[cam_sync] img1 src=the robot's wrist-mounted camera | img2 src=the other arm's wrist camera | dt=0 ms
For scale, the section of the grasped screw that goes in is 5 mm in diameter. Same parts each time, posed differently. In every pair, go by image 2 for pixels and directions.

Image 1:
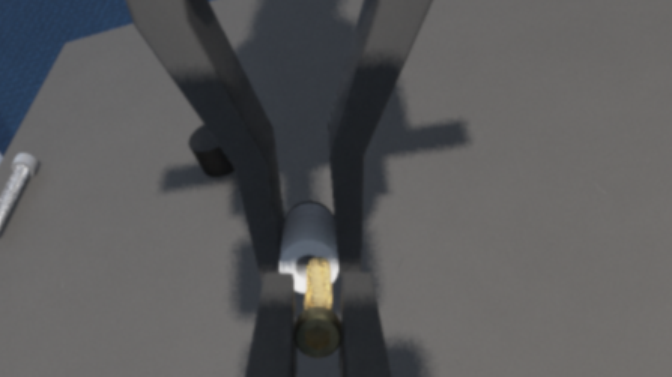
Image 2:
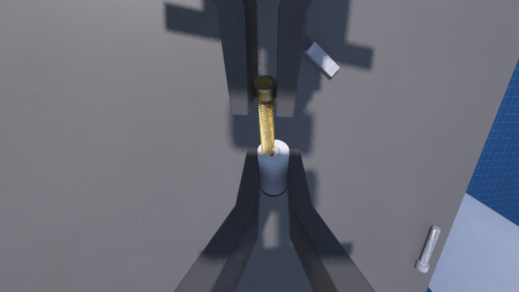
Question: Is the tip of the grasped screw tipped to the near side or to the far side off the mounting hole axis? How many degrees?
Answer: 6 degrees to the far side

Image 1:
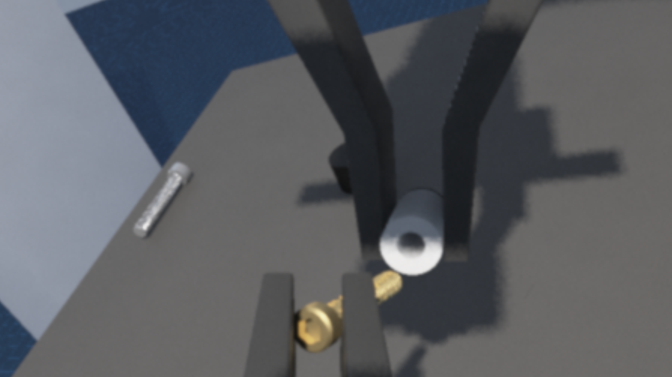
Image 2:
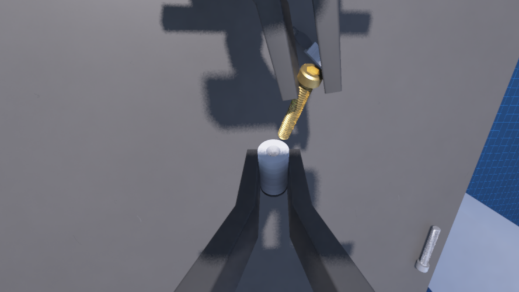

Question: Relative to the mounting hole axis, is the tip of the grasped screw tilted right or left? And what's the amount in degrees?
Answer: 15 degrees left

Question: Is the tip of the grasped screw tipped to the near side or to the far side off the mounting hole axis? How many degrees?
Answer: 7 degrees to the far side

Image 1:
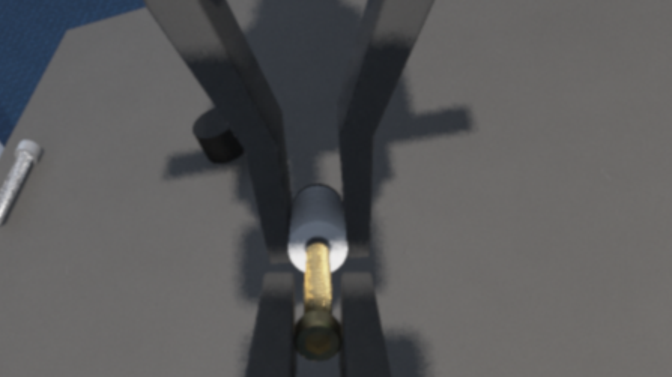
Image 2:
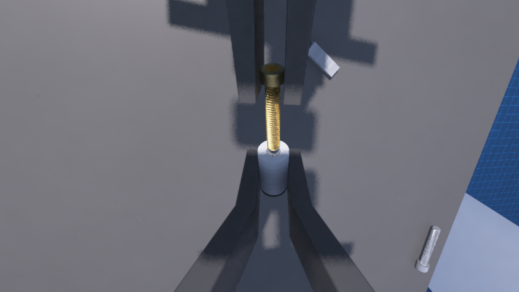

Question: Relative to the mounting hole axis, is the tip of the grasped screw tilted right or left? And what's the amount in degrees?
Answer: 0 degrees

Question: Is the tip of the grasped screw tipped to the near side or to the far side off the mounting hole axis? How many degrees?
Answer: 0 degrees

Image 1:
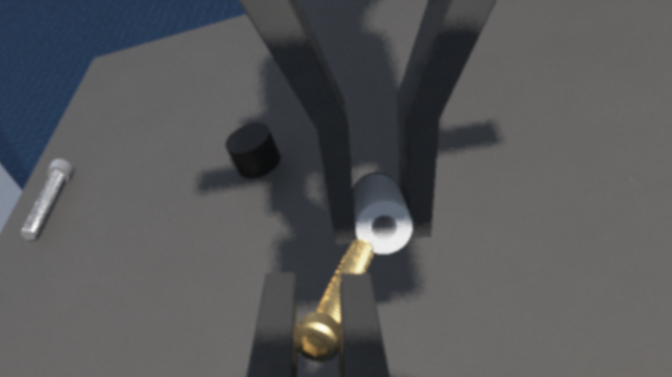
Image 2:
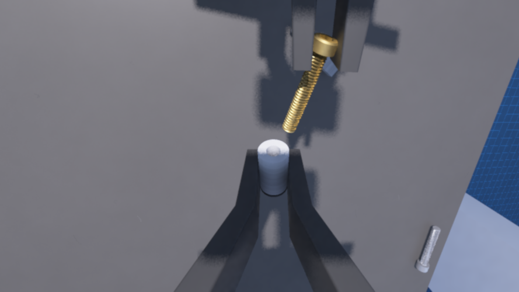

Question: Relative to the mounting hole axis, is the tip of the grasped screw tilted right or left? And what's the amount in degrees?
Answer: 17 degrees left

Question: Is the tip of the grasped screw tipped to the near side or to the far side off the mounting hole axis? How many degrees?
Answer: 6 degrees to the near side

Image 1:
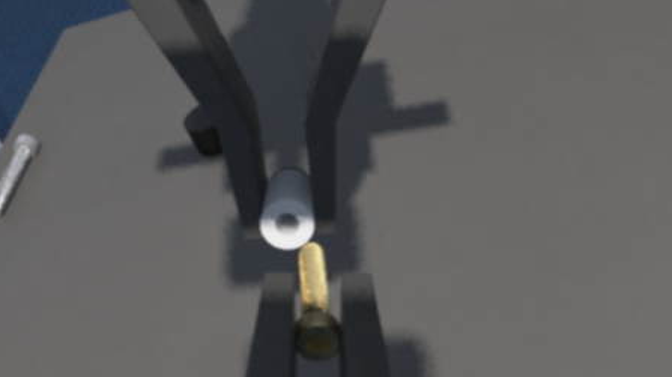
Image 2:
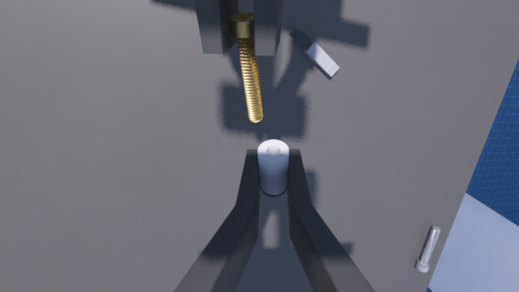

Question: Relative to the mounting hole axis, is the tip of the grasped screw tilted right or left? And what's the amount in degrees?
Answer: 2 degrees right

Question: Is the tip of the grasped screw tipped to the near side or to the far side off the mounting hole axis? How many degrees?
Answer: 1 degree to the near side

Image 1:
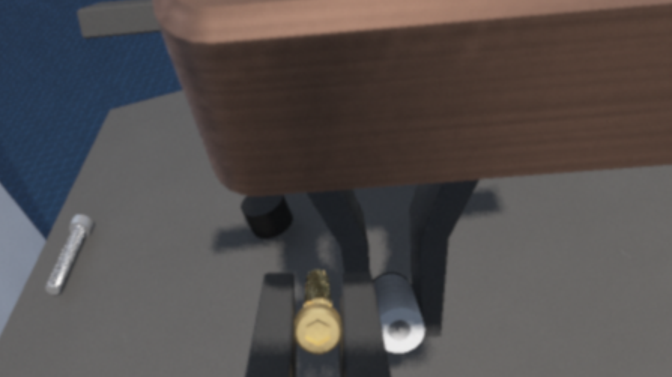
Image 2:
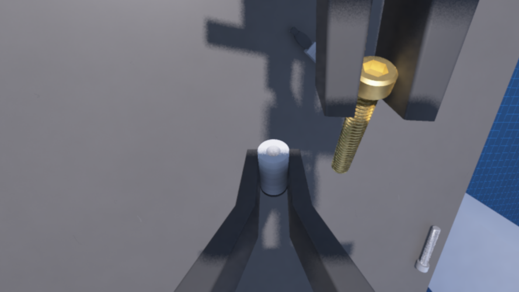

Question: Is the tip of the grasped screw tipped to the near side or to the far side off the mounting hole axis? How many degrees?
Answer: 8 degrees to the far side
